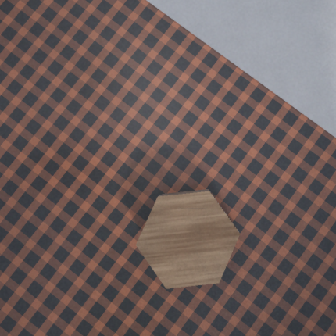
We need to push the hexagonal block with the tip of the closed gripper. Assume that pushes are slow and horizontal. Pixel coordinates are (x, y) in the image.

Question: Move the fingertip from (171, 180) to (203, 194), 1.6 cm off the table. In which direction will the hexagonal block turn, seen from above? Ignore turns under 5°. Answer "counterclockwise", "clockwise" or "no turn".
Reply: clockwise
